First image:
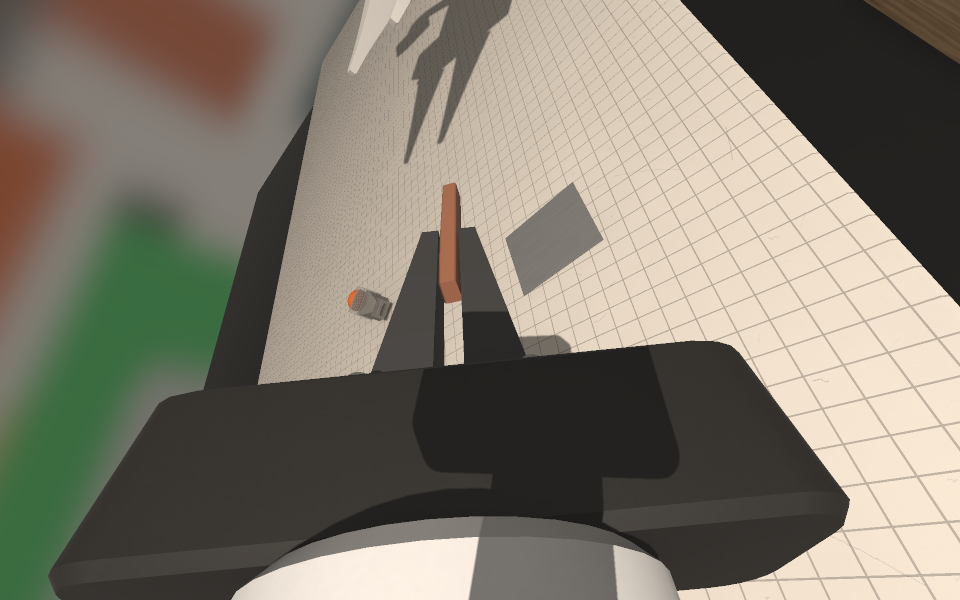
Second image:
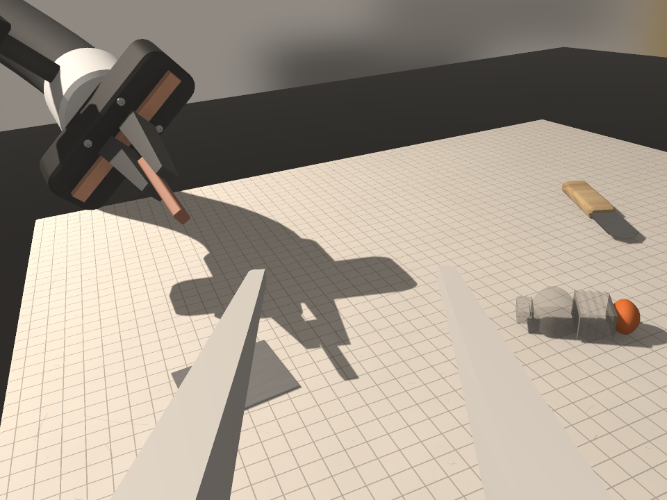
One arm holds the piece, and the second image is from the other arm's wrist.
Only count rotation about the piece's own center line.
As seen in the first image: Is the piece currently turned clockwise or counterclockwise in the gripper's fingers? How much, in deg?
10° counterclockwise
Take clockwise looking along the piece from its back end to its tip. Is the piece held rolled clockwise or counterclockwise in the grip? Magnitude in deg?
10° counterclockwise
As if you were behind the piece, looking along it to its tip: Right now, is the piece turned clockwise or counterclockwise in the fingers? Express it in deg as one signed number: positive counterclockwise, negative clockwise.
10
